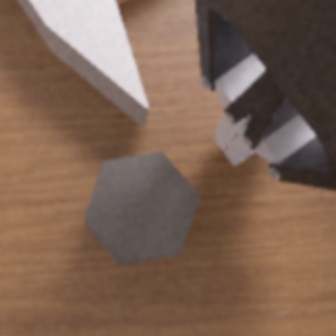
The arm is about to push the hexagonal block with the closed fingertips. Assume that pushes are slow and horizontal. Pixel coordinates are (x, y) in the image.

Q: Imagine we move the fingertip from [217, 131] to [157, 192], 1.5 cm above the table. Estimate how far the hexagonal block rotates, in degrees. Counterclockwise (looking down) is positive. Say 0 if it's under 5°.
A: 0
